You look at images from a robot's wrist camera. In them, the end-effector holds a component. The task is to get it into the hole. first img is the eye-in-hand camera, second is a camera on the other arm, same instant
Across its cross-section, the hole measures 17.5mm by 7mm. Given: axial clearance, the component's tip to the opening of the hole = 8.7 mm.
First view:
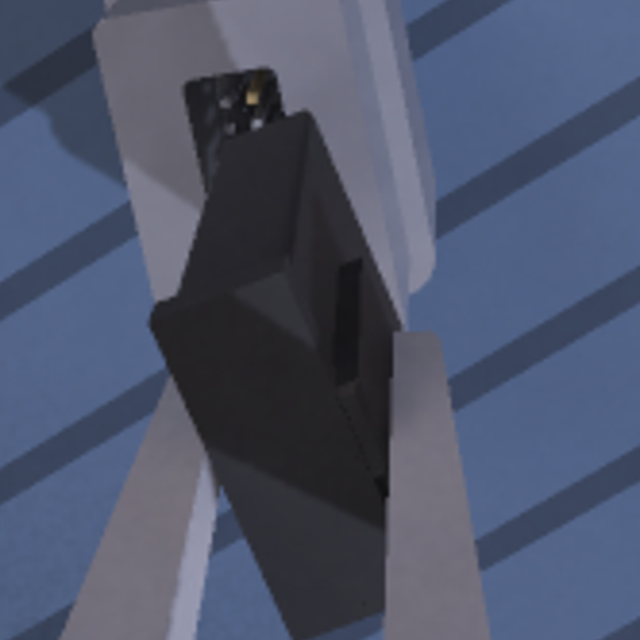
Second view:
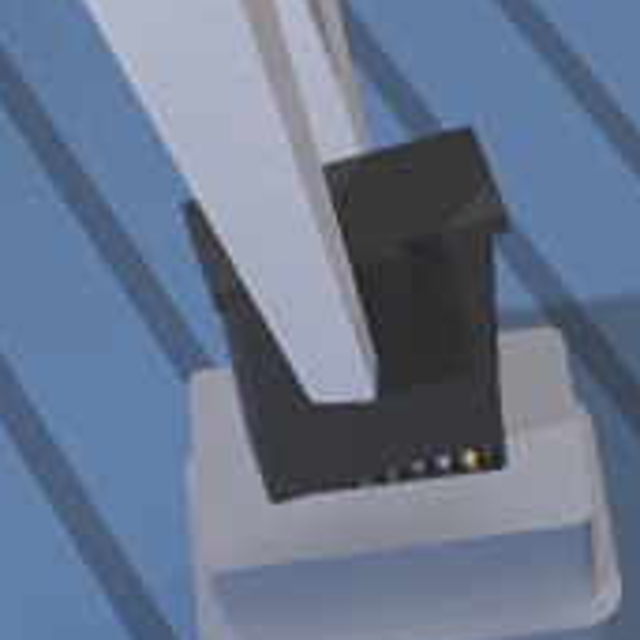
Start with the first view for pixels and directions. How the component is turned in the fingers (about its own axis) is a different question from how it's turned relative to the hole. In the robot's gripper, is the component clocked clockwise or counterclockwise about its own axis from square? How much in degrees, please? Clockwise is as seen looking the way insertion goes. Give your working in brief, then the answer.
Across its tip, its midline runs from (268, 253) to (358, 218)
Square in the fingers, that would run from (264, 238) to (361, 234)
So it's rolled about 20° counterclockwise
Answer: 20° counterclockwise

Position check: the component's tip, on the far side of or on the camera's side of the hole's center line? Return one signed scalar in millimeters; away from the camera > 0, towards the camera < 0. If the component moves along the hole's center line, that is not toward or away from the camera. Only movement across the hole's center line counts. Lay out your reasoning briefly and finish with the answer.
The first view: tip at (313, 236), hole at (251, 185)
The second view: tip at (375, 436), hole at (387, 445)
Let g be the gap along the axis, d the offset away from the first view's camera, and s the offset to the right in the first view
s ≈ 5.1 mm
In the first view it looks 1.9 mm out along the axis: 0.43 g + 0.9 d - 0.05 s = 1.9
In the second view it looks -0.8 mm across the axis (right is positive): -0.89 d - 0.45 s = -0.8
Solving: g = 8.5 mm, d = -1.7 mm
Answer: -1.7

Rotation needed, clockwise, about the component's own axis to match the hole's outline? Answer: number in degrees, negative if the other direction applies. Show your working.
Across its tip, its midline runs from (268, 253) to (358, 218)
Matched to the hole, that would run from (265, 245) to (360, 227)
So it's rolled about 11° counterclockwise
Answer: 11

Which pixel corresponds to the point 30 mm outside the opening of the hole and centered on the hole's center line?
(171, 428)

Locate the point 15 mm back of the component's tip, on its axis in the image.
(300, 351)

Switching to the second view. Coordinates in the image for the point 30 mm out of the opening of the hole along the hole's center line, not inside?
(344, 169)

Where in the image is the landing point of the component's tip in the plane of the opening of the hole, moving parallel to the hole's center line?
(386, 505)

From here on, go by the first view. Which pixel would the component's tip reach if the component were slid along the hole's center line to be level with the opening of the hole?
(324, 182)

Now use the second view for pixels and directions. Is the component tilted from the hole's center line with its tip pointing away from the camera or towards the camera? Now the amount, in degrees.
3° away

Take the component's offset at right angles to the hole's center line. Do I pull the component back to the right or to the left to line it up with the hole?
right

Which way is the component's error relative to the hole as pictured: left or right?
Left
